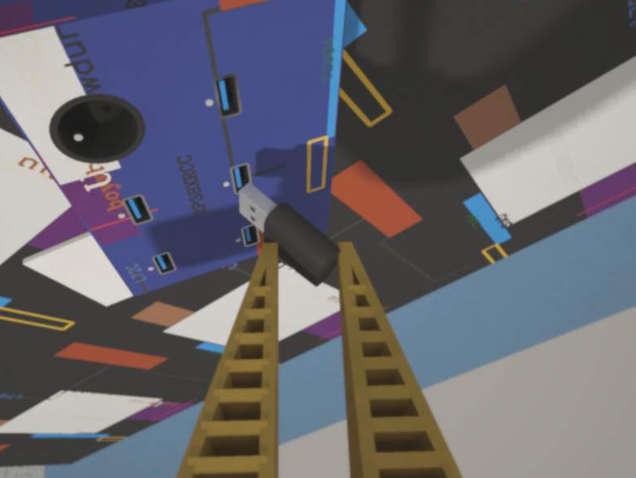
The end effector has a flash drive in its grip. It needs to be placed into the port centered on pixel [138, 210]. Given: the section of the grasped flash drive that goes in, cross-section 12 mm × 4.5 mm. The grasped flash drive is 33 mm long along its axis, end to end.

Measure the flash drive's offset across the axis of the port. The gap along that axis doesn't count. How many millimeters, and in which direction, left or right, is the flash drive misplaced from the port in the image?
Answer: 31.1 mm, right
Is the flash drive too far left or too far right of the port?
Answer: right
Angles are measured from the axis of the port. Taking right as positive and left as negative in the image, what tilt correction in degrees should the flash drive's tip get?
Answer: 26°
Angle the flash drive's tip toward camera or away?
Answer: away
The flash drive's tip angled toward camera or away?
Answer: toward
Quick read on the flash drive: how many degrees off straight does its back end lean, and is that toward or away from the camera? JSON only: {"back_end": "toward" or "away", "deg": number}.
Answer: {"back_end": "away", "deg": 8}
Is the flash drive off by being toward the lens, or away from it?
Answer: Toward the lens, 11.7 mm.
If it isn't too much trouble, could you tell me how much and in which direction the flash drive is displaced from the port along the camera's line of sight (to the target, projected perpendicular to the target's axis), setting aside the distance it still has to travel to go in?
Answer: 11.7 mm toward the camera
